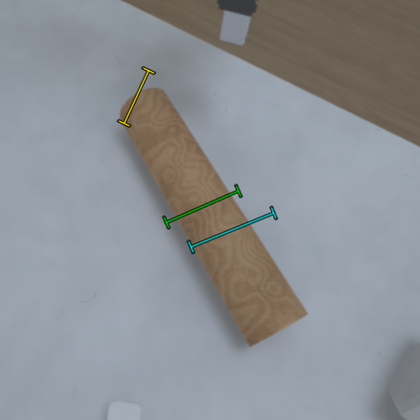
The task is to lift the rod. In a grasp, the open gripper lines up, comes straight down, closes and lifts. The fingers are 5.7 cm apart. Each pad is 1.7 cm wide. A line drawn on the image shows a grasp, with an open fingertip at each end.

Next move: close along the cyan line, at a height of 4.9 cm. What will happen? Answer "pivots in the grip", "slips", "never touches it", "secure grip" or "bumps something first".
never touches it
